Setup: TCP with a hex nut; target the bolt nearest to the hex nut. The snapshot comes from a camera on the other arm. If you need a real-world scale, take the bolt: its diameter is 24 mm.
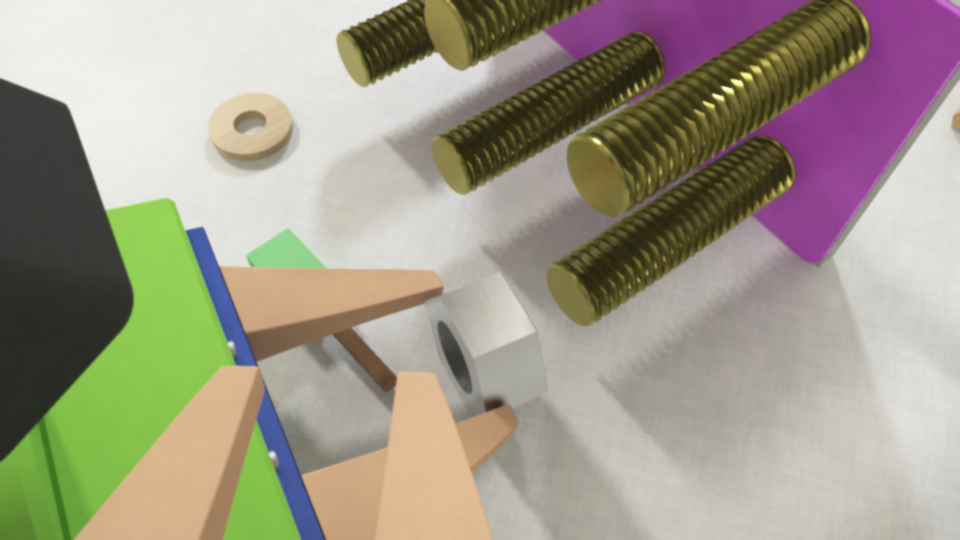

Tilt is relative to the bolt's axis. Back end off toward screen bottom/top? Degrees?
Toward screen top, 10°
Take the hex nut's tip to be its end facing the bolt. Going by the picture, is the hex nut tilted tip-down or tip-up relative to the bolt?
tip-down
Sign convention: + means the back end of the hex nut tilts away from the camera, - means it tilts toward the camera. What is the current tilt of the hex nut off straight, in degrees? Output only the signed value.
+2
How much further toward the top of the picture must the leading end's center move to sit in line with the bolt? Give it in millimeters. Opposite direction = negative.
0
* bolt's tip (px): (568, 297)
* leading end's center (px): (513, 332)
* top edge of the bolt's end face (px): (549, 268)
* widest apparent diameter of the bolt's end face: 68 px
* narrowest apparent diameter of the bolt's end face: 27 px
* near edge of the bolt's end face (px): (579, 289)
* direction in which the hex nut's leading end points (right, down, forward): [0.89, -0.35, 0.28]
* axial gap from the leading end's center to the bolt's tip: 22 mm
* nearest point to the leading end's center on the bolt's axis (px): (513, 332)
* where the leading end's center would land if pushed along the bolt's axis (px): (567, 296)
